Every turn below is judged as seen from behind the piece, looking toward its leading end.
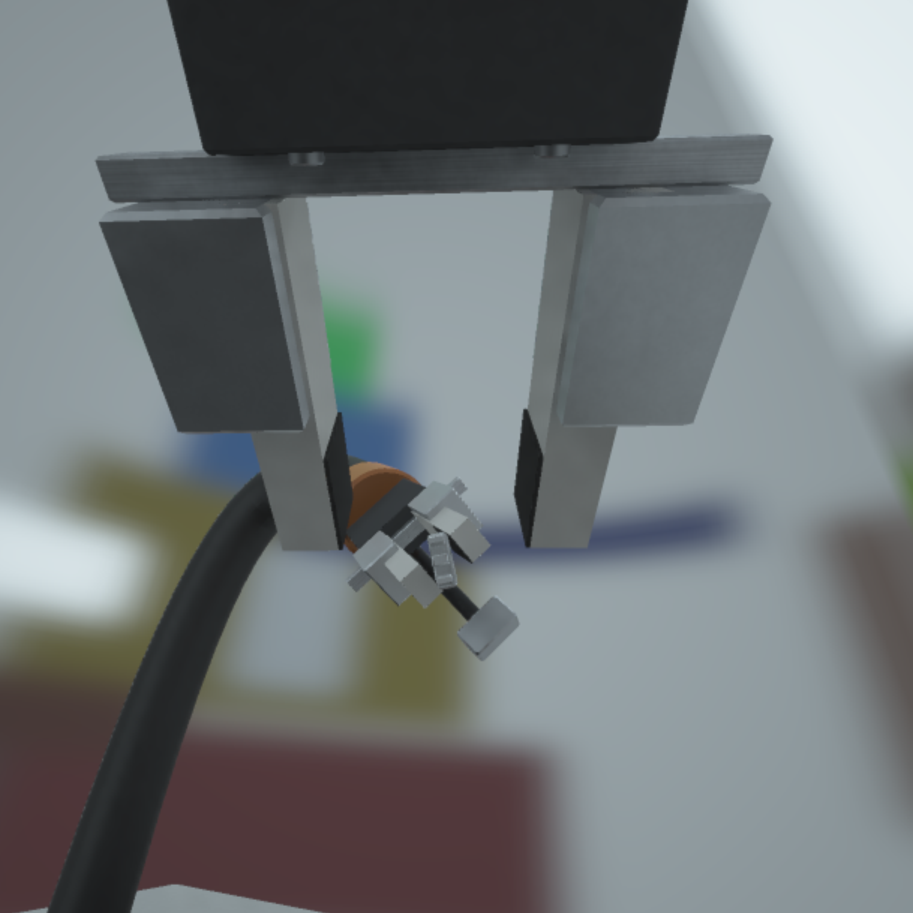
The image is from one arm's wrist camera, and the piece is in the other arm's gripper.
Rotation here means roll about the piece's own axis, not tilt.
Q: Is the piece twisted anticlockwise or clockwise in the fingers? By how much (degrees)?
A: anticlockwise, 32°
